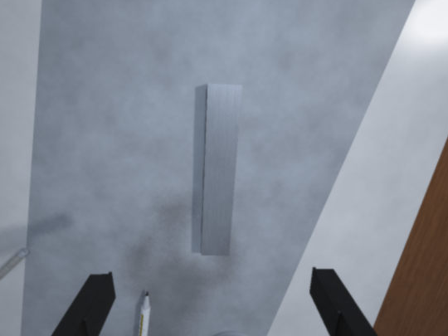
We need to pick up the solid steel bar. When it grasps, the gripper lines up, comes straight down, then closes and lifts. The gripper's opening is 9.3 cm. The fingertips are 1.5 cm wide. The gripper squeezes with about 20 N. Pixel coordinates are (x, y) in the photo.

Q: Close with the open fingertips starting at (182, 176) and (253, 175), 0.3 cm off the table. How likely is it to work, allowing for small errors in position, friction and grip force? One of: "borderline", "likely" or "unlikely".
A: likely
